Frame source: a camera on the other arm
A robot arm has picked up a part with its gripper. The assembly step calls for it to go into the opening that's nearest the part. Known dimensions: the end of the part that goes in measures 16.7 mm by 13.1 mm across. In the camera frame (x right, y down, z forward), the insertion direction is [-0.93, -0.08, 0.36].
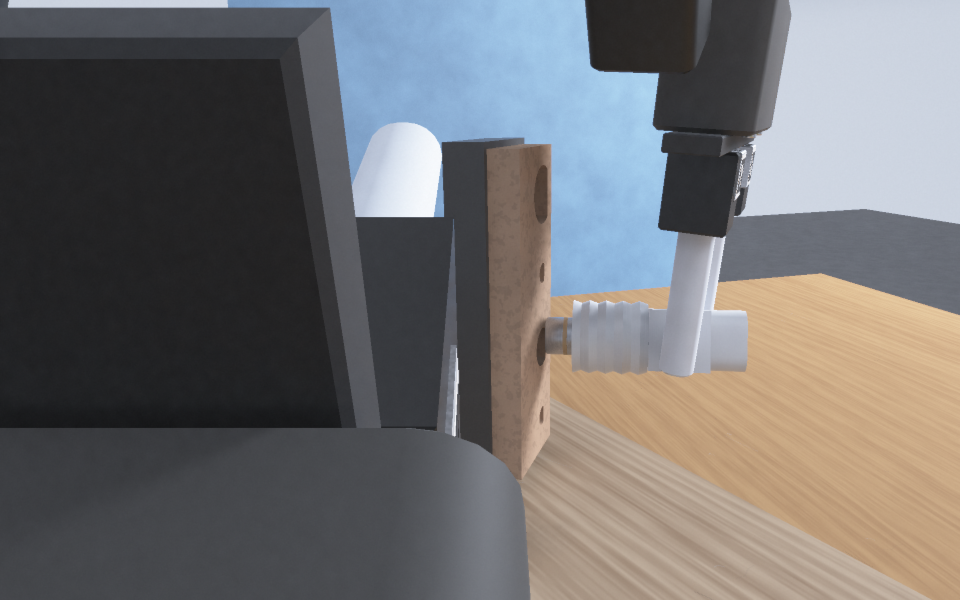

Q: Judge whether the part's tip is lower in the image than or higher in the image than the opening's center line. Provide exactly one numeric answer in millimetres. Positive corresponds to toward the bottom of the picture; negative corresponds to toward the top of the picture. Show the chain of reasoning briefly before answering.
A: Tip at (546, 335), opening at (542, 346)
Gap along the axis ≈ 1.3 mm
Pushed straight in, it lands at (543, 335)
Its miss has a component of 11.4 px toward the top of the picture
Scale that way ≈ 2.23 px/mm
Offset = 11.4 / 2.23 = 5.1 mm
Final answer: -5.1

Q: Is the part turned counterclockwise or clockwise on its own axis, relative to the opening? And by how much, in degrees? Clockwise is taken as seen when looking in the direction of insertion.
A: clockwise, 16°

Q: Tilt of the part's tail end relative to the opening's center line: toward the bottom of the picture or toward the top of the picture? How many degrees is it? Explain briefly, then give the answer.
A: Tip at (546, 335)
50 mm back along its center line: (662, 338)
If it were straight, that would be at (661, 347)
The difference has a component of 8.9 px toward the top of the picture
At about 2.35 px/mm, that's 8.9 / 2.35 = 3.8 mm
Its tail end leans asin(3.8 / 50) = 4° that way, so its tip points toward the bottom of the picture
Final answer: up, 4°

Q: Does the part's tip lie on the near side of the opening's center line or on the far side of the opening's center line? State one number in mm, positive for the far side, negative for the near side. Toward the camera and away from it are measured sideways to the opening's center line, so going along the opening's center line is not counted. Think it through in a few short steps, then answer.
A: Tip at (546, 335), opening at (542, 346)
Gap along the axis ≈ 1.3 mm
Pushed straight in, it lands at (543, 335)
Its miss has a component of 0.4 px to the far side
Scale that way ≈ 0.6 px/mm
Offset = 0.4 / 0.6 = 0.7 mm
Final answer: 0.7

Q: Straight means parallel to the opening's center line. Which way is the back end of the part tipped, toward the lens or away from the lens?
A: Away from the lens

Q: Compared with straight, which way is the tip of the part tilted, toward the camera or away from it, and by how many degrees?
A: Toward the camera, 9°
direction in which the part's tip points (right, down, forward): [-0.98, -0.02, 0.20]
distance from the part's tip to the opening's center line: 5.1 mm
